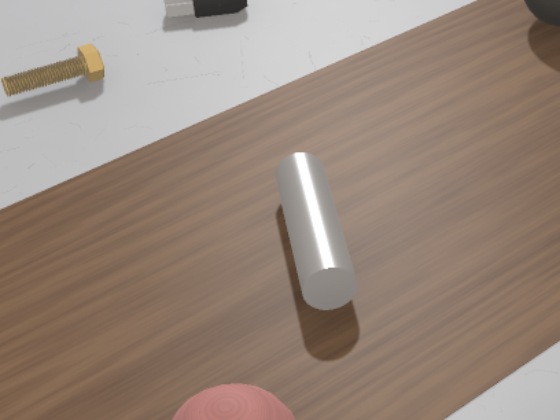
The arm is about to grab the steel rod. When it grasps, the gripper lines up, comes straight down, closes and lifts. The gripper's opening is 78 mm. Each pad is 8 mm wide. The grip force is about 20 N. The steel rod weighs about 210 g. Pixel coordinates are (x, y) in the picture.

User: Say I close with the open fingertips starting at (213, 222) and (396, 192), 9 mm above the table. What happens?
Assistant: It's held firmly, and lifts cleanly.
